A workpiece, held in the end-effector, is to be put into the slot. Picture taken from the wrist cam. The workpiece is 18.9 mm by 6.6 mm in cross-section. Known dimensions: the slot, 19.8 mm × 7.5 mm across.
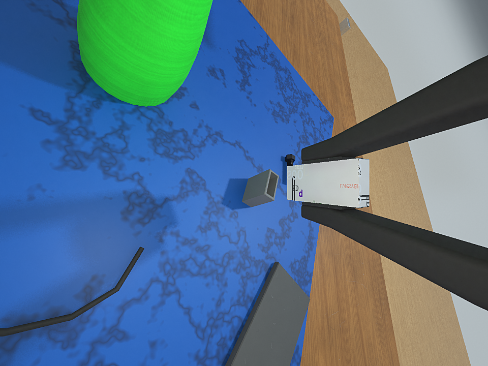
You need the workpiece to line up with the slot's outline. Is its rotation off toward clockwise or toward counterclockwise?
It's off toward counterclockwise.

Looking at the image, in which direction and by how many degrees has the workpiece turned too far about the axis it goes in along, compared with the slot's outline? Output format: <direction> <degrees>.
counterclockwise 29

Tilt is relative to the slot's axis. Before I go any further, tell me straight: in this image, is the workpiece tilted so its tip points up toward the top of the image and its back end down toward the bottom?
Yes

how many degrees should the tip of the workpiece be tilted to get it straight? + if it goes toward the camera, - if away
+17°

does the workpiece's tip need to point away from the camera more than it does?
no

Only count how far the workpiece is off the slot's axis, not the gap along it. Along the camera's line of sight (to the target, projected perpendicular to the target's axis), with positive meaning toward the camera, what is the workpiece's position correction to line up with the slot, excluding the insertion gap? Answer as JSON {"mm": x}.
{"mm": -23}

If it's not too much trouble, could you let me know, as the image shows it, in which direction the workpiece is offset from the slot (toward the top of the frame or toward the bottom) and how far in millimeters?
Toward the bottom of the frame, 3 mm
